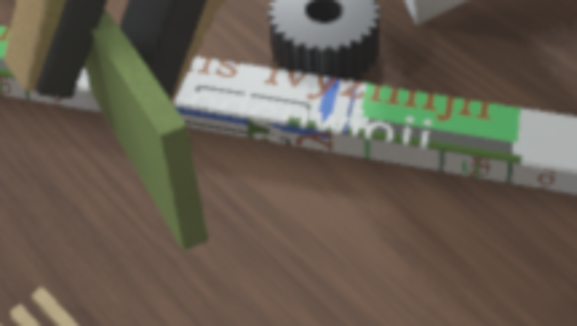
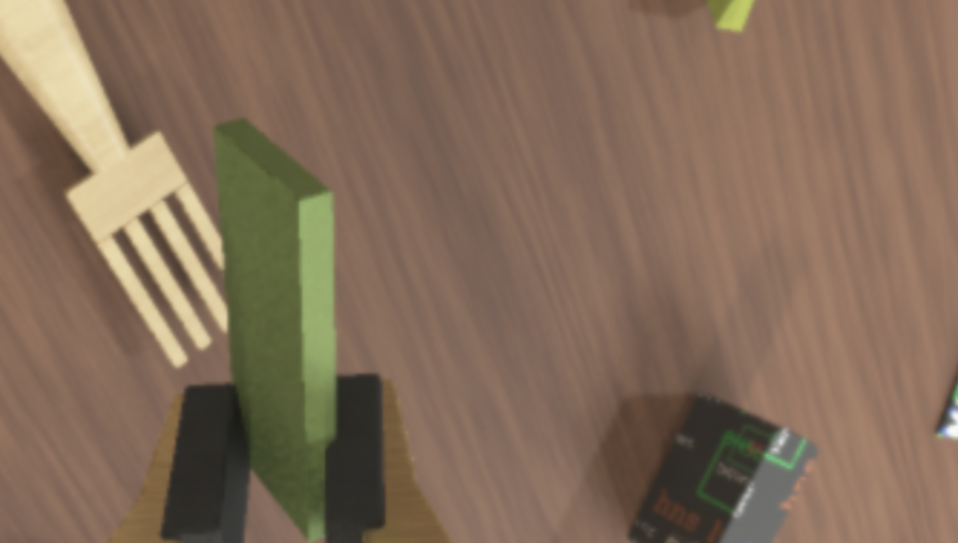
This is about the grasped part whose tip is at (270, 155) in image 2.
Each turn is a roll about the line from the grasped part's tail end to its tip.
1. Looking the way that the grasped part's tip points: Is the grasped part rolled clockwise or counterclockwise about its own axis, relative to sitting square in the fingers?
Clockwise
